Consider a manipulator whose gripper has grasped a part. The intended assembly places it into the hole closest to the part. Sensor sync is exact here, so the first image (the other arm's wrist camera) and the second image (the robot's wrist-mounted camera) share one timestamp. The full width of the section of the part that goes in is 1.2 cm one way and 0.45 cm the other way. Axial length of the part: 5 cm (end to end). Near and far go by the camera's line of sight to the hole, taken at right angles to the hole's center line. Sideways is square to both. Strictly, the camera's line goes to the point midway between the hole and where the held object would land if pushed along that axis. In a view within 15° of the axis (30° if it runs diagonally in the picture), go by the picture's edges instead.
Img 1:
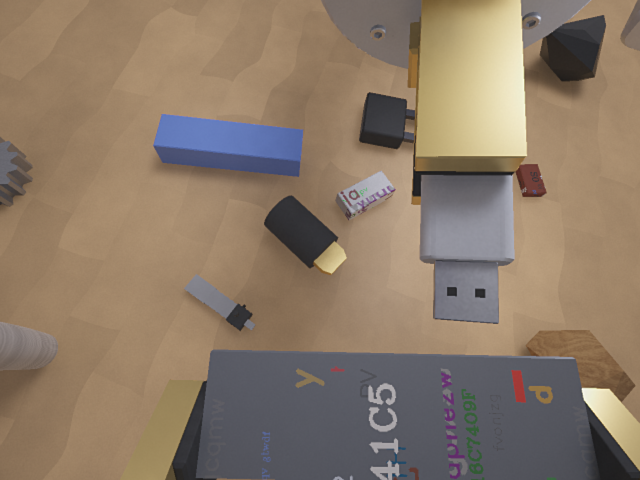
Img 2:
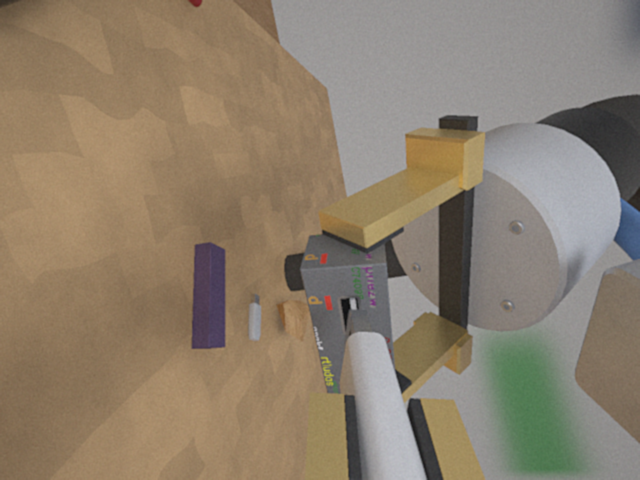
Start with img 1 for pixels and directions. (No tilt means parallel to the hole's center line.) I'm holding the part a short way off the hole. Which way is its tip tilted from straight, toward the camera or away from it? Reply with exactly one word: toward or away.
away
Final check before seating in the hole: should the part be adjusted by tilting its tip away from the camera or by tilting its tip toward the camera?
It should be adjusted by tilting its tip 7.0° toward the camera.
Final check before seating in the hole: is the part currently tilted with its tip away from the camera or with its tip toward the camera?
It is tilted with its tip 7.0° away from the camera.
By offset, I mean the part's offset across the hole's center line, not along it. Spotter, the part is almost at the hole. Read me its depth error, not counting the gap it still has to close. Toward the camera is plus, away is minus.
+0.7 mm
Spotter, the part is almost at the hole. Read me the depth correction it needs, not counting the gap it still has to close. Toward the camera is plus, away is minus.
-0.7 mm
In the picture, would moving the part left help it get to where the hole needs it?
Yes
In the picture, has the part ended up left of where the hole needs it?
No
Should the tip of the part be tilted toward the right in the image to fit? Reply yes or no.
yes
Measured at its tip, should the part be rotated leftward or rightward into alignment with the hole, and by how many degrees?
Rightward, 6.0°
